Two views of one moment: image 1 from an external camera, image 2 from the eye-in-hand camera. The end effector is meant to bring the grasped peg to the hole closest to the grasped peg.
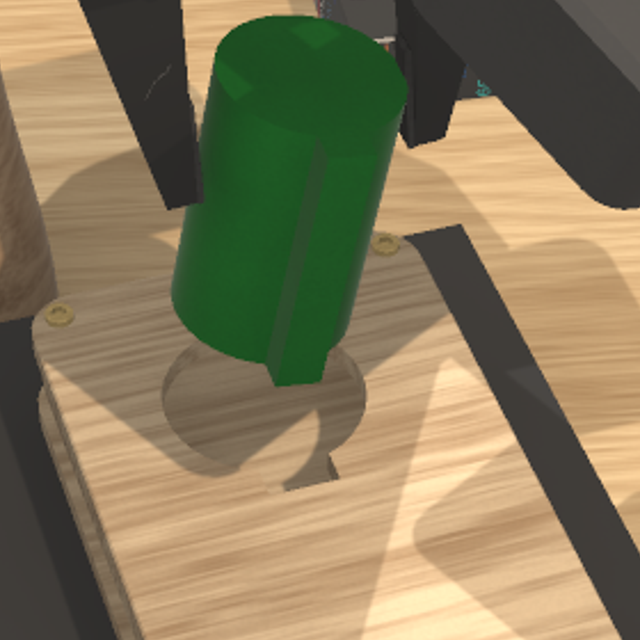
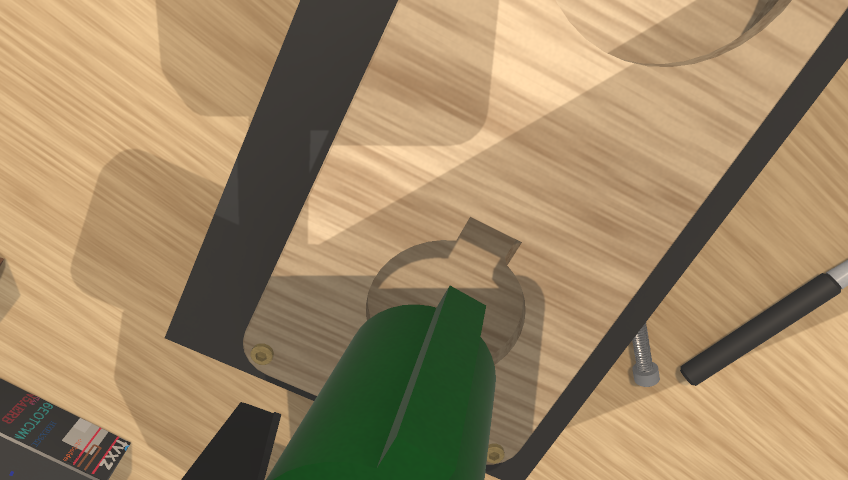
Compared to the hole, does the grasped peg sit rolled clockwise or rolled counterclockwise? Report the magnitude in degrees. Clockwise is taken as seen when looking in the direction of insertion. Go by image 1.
0°

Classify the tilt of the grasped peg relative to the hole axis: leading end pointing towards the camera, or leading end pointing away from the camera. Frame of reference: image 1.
Towards

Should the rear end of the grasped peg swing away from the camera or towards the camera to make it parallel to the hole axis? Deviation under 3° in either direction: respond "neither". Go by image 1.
neither

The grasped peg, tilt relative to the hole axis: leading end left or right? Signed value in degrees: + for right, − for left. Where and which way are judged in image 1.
-10

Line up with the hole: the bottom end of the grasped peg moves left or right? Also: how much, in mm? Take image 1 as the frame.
Right, 0.5 mm

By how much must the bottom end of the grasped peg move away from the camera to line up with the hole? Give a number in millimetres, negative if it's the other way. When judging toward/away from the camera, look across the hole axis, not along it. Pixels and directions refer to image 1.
-7.8

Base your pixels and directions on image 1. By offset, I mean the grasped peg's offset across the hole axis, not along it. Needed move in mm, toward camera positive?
7.8 mm
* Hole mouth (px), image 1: (264, 394)
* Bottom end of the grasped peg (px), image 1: (260, 301)
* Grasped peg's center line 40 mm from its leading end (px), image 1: (303, 111)
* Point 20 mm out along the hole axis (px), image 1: (263, 308)
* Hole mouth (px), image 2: (445, 313)
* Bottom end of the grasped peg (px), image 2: (419, 374)
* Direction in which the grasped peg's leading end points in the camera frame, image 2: [0.17, -0.30, 0.94]
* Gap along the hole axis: 14.0 mm
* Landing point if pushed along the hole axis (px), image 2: (421, 336)
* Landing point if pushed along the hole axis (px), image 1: (261, 361)
